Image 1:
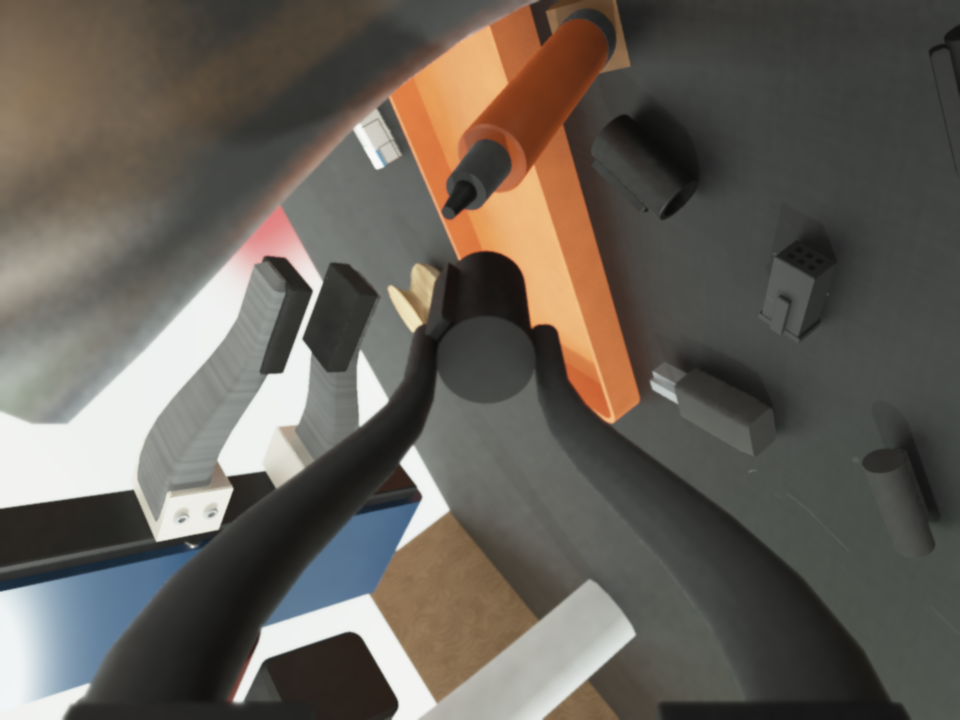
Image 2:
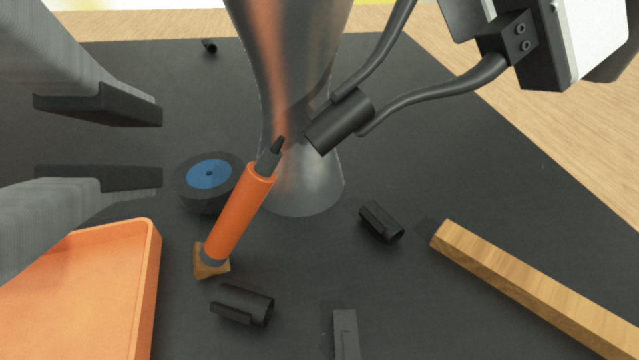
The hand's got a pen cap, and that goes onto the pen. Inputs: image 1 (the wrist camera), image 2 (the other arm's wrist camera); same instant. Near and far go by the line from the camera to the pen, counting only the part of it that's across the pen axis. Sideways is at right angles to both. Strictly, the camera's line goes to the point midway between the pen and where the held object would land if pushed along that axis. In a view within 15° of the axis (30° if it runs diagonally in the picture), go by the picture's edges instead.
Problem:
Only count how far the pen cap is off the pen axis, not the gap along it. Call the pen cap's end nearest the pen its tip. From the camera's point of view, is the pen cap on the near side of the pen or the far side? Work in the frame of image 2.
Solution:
The near side.

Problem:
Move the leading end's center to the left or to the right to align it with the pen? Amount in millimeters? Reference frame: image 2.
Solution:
12.7 mm left

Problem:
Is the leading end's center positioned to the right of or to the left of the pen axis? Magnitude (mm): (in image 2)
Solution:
12.7 mm right

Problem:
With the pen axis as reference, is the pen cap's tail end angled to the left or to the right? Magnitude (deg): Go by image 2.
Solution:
18° right

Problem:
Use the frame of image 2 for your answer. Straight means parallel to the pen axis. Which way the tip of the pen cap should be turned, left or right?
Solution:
It should be turned to the right.

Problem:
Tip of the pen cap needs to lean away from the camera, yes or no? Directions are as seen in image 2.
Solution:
Yes

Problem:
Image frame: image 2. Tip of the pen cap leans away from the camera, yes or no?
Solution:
No
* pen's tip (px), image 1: [447, 213]
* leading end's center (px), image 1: [486, 287]
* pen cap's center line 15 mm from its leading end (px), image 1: [486, 320]
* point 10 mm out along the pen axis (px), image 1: [424, 242]
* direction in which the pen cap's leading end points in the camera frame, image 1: [0.00, -0.46, 0.89]
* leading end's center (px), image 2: [311, 144]
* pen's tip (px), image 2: [282, 137]
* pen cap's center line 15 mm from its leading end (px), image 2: [337, 122]
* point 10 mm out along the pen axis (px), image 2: [292, 119]
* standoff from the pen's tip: 7.7 mm
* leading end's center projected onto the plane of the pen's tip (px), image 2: [302, 157]
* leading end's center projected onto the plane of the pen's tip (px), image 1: [501, 264]

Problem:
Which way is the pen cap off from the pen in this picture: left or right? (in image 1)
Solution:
right

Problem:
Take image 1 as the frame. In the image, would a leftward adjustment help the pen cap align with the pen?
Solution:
Yes
